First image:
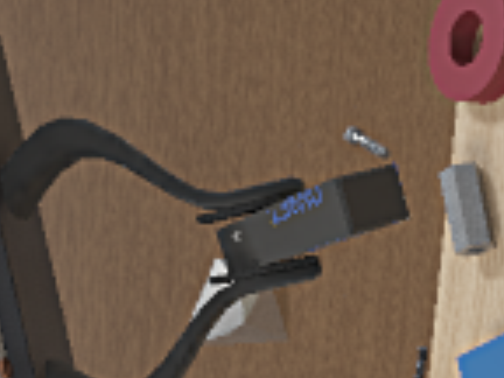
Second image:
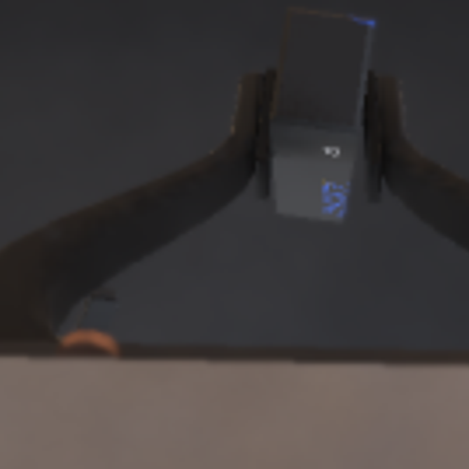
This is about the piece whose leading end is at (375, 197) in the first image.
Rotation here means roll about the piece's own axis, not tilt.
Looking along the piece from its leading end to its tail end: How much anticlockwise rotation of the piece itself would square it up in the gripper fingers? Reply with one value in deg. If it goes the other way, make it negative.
-7

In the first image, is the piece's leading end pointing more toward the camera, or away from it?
Toward

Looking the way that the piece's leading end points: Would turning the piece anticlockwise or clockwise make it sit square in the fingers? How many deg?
7 degrees anticlockwise
